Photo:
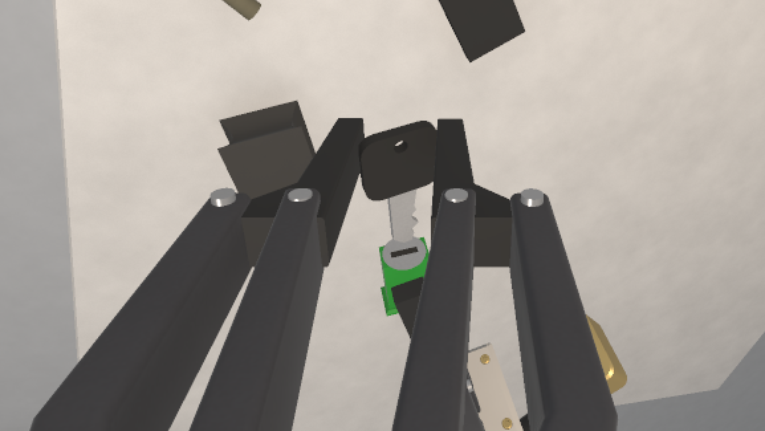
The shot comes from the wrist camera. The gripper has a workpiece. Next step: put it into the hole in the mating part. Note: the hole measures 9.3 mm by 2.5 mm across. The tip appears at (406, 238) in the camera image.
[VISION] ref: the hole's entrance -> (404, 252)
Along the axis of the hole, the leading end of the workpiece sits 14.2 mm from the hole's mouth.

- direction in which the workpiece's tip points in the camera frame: [-0.02, 0.75, 0.66]
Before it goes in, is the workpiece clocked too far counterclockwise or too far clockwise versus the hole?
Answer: counterclockwise
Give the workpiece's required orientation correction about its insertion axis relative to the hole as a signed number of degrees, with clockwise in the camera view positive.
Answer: 9.4°
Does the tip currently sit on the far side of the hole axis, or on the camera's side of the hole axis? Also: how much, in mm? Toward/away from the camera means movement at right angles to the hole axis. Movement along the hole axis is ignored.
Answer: camera's side, 6.3 mm
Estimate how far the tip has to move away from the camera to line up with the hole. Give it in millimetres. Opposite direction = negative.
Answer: +6.3
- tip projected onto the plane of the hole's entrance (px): (409, 266)
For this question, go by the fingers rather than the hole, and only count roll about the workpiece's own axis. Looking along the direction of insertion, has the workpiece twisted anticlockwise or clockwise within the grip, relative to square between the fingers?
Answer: anticlockwise
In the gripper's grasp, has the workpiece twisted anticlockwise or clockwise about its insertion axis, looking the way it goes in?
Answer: Anticlockwise
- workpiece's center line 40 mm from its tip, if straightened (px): (396, 143)
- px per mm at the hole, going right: 2.9
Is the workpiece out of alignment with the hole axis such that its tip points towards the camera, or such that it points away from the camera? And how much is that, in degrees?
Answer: away, 1.4°
